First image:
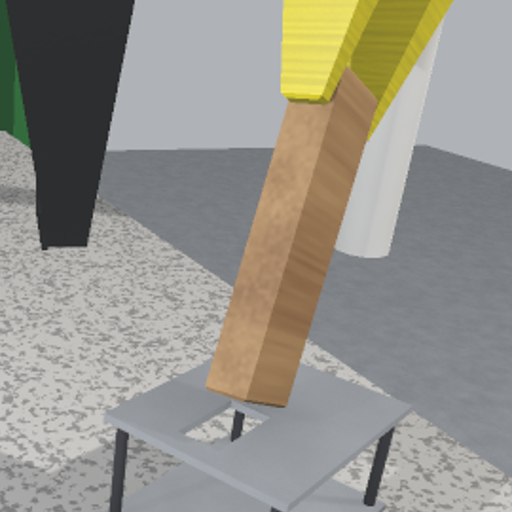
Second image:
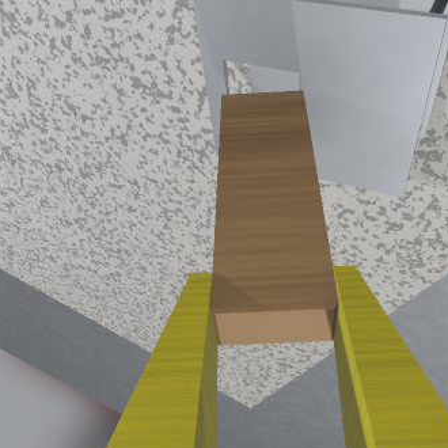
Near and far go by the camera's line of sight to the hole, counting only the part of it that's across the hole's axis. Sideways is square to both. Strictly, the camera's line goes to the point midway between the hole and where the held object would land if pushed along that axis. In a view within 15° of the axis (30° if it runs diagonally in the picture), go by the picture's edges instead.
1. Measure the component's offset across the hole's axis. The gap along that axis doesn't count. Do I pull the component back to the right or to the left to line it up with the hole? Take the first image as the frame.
left
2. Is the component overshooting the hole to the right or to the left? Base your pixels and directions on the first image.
right
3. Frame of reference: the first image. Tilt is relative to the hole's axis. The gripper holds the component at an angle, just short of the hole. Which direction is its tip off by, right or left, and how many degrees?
Left, 7.1 degrees
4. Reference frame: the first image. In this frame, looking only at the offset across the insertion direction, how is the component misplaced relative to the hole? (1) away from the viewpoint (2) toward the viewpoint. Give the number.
1
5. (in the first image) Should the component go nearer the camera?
Yes
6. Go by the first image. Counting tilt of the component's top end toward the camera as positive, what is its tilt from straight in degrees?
-23.7°
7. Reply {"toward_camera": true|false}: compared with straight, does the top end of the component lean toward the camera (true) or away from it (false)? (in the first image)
{"toward_camera": false}
